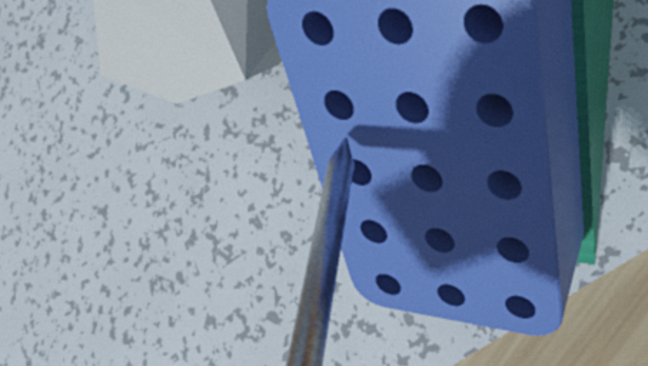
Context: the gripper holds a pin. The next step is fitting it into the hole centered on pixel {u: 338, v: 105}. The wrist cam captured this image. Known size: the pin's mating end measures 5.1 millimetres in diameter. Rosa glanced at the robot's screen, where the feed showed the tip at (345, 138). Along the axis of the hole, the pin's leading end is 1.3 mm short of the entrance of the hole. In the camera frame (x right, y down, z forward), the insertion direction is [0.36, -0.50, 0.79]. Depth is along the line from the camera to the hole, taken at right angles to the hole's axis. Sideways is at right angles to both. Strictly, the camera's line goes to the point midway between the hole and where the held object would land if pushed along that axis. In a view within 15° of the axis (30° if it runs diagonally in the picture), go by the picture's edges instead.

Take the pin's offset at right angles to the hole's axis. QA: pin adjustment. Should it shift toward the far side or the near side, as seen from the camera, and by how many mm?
Near side, 4.2 mm

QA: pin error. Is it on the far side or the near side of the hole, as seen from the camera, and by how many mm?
Far side, 4.2 mm

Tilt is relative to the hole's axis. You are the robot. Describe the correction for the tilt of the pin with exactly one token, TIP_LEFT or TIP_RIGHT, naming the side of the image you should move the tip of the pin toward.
TIP_RIGHT

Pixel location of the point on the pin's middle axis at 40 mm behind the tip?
(314, 309)

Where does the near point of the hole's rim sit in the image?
(347, 95)

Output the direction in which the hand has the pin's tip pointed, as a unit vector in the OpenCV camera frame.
[0.00, -0.63, 0.78]

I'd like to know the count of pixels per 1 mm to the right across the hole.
5.0

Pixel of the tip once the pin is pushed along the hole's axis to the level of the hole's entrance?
(348, 135)

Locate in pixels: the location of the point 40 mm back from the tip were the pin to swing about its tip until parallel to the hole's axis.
(217, 275)
